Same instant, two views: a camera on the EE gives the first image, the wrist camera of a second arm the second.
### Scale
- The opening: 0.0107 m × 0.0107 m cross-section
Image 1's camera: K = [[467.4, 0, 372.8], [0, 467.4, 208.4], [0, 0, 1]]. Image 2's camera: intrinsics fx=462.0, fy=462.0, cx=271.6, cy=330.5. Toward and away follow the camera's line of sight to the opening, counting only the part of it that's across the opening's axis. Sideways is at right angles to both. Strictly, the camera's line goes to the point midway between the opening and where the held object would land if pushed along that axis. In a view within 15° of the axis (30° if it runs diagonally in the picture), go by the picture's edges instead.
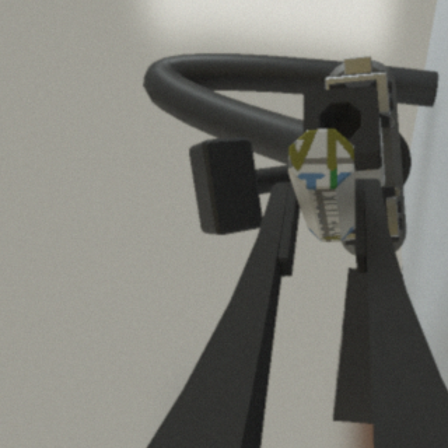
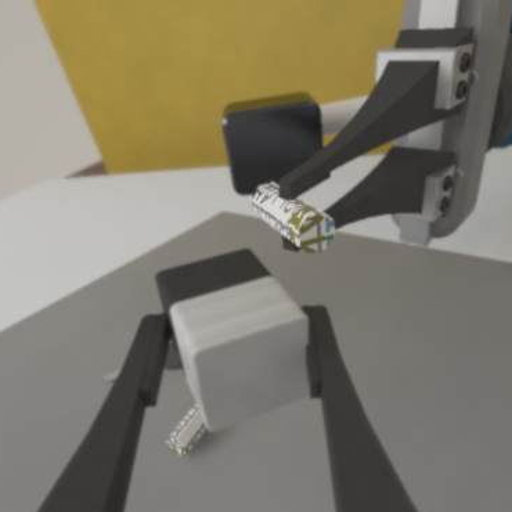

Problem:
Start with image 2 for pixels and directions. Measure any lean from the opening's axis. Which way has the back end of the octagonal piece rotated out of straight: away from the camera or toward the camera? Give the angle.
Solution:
Away from the camera, 5.9°
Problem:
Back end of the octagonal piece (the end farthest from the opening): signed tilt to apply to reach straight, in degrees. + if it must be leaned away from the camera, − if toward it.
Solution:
-5.9°
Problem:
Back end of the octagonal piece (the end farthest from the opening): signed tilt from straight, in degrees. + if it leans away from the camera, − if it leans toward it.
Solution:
5.9°
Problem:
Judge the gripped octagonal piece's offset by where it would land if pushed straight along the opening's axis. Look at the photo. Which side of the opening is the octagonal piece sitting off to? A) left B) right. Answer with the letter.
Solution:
B
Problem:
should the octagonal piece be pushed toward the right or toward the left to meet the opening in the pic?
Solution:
toward the left
